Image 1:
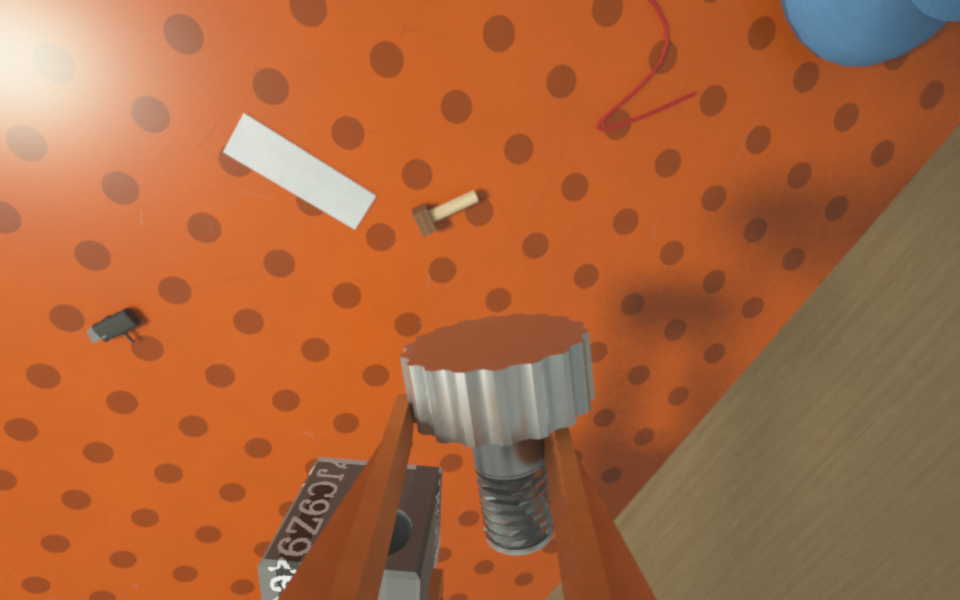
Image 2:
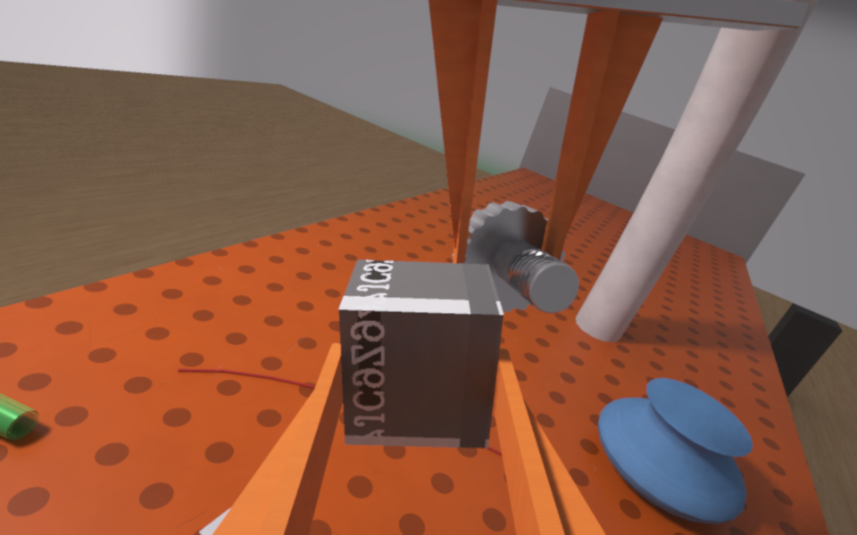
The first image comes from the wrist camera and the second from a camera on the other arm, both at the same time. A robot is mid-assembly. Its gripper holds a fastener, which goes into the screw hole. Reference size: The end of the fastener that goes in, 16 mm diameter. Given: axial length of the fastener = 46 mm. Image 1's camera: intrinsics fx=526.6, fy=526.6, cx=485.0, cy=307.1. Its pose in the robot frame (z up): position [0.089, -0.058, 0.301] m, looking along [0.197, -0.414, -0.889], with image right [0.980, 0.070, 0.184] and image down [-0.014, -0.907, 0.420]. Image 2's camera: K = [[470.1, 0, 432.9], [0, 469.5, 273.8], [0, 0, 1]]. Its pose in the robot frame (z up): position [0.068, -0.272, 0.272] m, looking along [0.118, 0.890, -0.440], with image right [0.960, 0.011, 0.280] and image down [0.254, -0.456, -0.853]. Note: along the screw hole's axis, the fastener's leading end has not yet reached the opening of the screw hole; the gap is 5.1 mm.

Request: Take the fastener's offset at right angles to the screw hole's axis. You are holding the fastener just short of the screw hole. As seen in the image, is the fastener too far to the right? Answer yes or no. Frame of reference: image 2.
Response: Yes
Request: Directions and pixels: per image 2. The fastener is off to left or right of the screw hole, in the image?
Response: Right
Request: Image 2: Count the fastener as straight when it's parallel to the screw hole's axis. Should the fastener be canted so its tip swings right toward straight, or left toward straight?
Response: Left
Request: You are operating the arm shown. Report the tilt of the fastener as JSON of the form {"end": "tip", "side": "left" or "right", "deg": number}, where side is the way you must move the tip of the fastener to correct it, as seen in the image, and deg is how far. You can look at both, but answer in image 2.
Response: {"end": "tip", "side": "left", "deg": 13.3}
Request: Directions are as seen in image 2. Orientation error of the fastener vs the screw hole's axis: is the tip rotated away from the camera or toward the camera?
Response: toward
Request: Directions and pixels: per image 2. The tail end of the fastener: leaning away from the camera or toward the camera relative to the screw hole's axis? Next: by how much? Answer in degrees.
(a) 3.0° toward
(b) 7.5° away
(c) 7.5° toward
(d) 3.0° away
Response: d
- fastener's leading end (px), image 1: (519, 532)
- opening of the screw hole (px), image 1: (377, 530)
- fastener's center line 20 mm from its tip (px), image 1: (508, 452)
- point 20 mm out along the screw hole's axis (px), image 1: (376, 459)
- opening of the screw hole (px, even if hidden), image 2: (441, 300)
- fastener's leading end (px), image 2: (555, 289)
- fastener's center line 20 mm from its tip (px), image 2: (527, 270)
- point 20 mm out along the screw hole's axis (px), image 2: (440, 271)
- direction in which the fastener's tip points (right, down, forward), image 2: [0.21, 0.28, -0.94]
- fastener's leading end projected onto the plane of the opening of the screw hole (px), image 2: (559, 297)
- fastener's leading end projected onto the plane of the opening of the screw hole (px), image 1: (518, 550)
